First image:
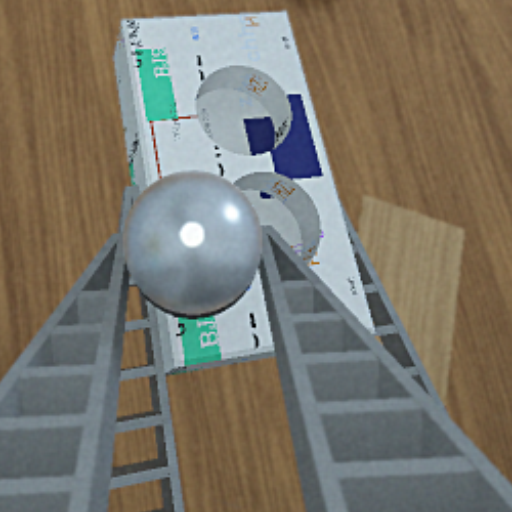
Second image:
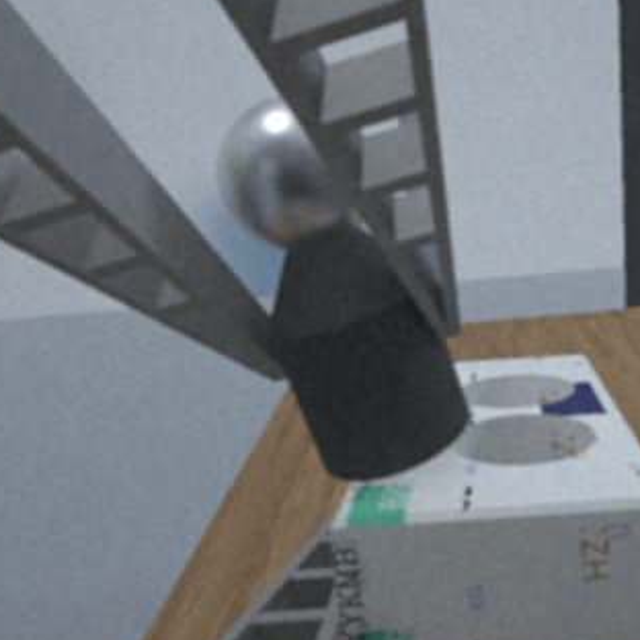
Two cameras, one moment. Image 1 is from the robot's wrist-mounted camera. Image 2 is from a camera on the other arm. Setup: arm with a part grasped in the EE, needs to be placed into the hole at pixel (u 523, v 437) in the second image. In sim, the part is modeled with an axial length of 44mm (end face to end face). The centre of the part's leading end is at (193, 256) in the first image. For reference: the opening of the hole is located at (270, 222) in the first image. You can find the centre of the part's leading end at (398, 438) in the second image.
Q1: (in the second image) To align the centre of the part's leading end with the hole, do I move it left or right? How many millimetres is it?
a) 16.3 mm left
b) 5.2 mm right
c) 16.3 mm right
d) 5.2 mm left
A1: c

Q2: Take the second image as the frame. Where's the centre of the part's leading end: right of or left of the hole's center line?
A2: Left

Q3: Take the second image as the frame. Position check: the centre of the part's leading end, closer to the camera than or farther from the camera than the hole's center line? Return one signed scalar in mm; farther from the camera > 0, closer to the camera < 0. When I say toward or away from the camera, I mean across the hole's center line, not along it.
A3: -3.9

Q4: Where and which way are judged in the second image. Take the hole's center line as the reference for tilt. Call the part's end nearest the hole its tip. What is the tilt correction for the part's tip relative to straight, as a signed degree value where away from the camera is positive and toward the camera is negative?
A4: -8°

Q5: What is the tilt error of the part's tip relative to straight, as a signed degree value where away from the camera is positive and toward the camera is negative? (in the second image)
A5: +8°

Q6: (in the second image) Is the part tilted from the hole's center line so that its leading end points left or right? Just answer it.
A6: Right
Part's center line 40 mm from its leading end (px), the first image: (192, 236)
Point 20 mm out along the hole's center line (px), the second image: (514, 291)
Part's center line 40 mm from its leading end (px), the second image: (282, 131)
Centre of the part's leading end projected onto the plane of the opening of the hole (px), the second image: (400, 458)
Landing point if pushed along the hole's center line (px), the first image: (190, 259)

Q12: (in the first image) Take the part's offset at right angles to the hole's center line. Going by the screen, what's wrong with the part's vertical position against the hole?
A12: It's low

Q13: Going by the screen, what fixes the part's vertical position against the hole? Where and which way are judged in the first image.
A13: Bring it higher
